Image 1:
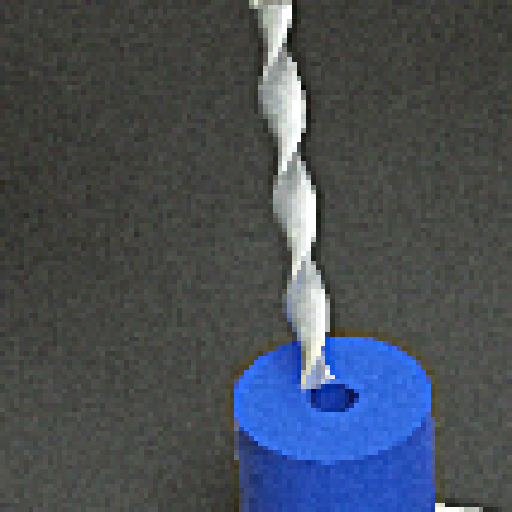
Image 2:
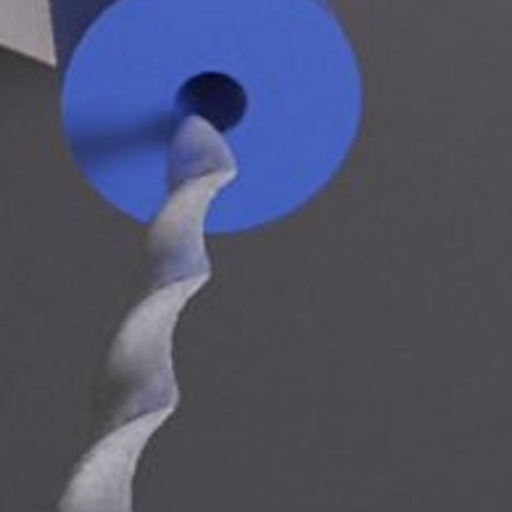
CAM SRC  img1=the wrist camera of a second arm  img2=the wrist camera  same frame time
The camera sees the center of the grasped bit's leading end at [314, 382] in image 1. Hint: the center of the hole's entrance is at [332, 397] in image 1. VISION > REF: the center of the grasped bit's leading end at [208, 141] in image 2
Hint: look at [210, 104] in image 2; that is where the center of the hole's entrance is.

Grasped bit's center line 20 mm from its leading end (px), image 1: [289, 168]
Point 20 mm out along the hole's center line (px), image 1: [322, 217]
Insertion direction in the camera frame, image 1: [-0.08, 0.76, 0.64]
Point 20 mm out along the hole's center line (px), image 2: [278, 326]
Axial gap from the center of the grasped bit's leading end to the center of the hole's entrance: 0.0017 m
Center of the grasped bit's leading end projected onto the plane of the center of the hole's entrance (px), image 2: [203, 126]
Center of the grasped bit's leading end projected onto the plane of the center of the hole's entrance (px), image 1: [315, 396]
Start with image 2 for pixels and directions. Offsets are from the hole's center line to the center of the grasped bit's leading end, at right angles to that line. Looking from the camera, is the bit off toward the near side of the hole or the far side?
Far side
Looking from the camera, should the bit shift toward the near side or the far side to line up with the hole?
Near side
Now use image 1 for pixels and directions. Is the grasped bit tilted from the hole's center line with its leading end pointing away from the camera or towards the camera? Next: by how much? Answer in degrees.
17° towards
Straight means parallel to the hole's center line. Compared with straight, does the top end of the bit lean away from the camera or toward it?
away
